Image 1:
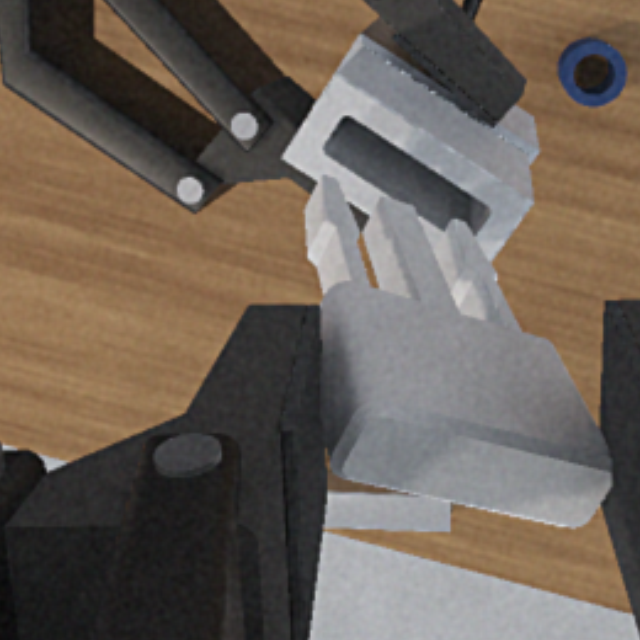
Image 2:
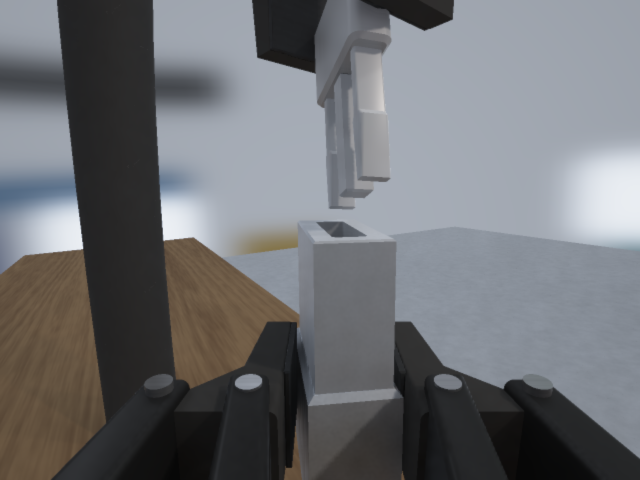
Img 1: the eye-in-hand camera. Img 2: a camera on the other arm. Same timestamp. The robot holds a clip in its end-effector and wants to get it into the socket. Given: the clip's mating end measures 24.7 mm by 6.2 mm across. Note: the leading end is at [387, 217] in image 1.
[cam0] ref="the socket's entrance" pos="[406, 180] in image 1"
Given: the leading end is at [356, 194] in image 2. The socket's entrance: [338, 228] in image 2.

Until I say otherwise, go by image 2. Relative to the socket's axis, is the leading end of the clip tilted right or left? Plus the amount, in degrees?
Right, 3°

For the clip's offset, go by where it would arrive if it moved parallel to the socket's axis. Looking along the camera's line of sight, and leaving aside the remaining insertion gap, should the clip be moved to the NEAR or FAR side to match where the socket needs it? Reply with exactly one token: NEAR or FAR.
NEAR

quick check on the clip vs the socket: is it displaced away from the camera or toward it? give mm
away from the camera, 0.9 mm

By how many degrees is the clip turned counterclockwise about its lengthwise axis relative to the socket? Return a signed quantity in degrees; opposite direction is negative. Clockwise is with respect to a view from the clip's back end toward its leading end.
8

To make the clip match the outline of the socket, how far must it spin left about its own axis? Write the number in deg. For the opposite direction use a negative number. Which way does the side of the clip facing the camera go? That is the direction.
8

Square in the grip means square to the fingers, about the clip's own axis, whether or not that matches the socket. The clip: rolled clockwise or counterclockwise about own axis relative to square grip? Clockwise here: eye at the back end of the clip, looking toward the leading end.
Clockwise

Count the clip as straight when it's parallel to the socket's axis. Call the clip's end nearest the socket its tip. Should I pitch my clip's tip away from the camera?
Yes.

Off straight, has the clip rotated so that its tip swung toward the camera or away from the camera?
Toward the camera
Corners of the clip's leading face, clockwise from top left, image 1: [322, 173], [467, 222], [447, 258], [303, 212]
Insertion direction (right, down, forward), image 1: [0.08, -0.21, 0.98]
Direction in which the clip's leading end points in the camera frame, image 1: [-0.21, -0.41, 0.89]
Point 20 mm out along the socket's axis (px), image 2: [338, 132]
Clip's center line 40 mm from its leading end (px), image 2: [347, 31]
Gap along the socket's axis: 7.1 mm
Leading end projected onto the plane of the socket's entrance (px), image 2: [356, 227]
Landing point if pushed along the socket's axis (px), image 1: [392, 203]
